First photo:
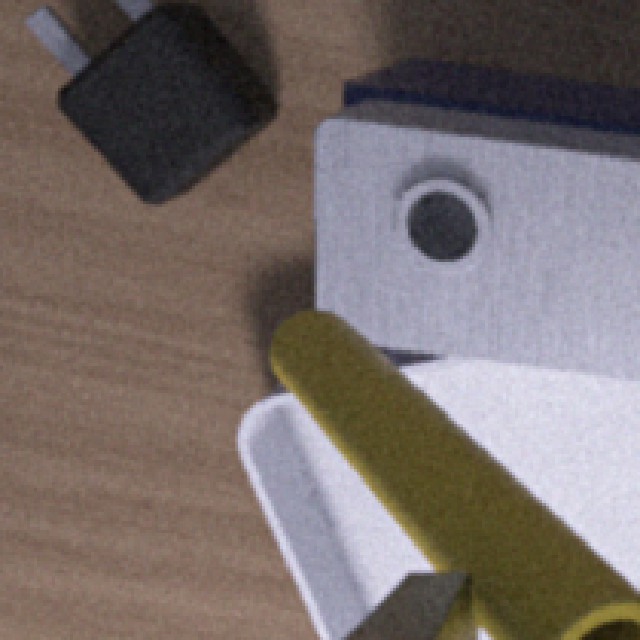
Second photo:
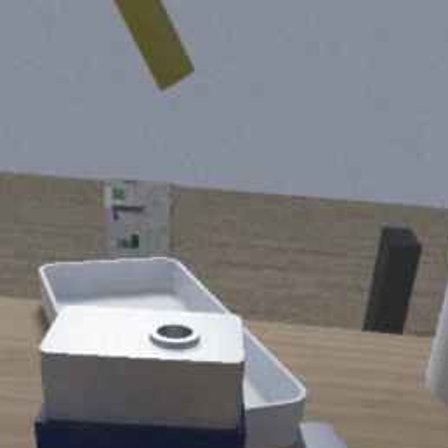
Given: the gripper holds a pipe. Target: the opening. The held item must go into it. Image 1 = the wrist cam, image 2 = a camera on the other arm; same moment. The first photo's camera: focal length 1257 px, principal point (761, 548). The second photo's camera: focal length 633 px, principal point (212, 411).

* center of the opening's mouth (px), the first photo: (442, 227)
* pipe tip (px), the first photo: (316, 352)
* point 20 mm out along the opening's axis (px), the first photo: (417, 250)
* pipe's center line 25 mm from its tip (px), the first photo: (367, 406)
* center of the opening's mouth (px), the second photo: (174, 331)
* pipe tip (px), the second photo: (177, 80)
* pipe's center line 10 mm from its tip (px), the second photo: (160, 47)
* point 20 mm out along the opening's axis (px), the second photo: (176, 279)
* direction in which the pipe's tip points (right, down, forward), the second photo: [0.47, 0.73, 0.50]
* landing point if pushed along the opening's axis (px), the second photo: (170, 331)
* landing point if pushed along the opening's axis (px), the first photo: (449, 227)
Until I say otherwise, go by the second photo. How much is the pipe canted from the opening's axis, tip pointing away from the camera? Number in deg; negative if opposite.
2
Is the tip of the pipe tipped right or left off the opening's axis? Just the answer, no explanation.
right
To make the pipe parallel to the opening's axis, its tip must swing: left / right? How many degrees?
31 degrees left
